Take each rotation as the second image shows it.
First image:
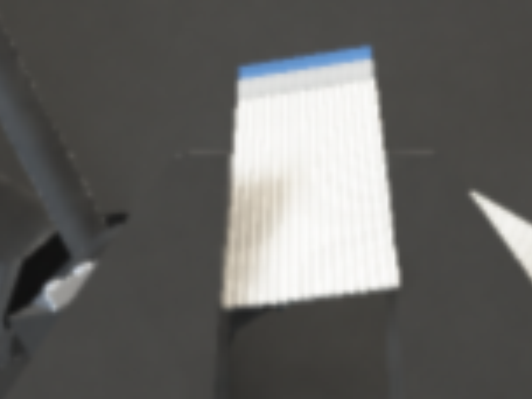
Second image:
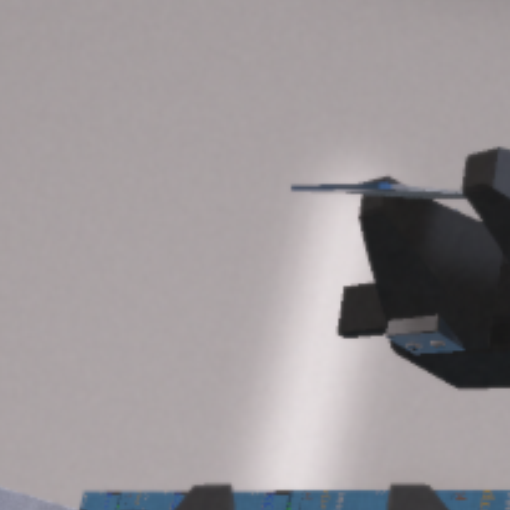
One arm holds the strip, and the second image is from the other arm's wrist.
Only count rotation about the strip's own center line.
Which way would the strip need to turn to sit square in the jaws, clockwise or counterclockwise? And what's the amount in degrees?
Counterclockwise, 9°
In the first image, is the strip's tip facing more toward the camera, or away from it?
Away
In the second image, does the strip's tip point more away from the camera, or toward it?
Toward
